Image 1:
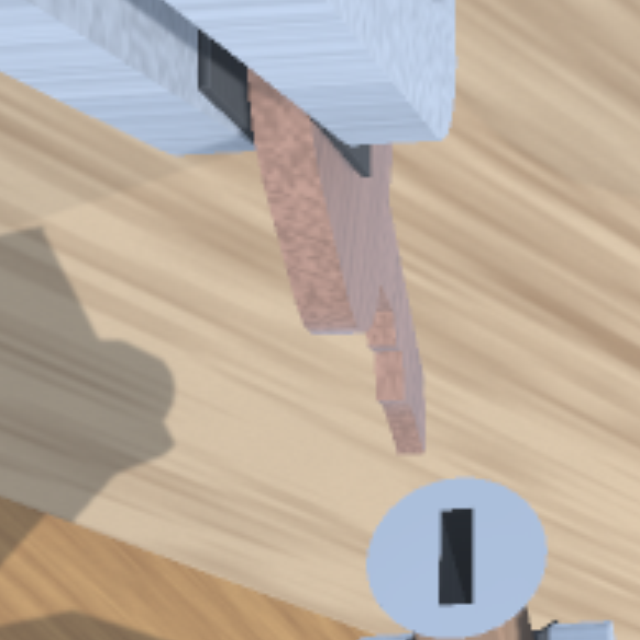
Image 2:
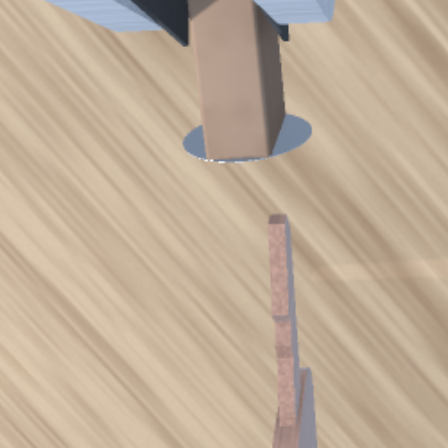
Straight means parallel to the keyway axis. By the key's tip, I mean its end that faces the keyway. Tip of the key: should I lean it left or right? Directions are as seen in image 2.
Left.
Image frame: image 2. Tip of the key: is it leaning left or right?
Right.
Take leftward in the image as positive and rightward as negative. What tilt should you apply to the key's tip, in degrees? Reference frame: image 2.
1.5°
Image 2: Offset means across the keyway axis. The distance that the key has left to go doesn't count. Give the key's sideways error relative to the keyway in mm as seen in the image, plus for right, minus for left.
+2.2 mm
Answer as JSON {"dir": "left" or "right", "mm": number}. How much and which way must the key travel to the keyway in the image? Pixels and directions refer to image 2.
{"dir": "left", "mm": 2.2}
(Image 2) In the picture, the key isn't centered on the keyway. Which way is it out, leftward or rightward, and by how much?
Rightward, 2.2 mm
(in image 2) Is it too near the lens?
No
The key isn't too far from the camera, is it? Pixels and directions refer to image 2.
Yes, it is.
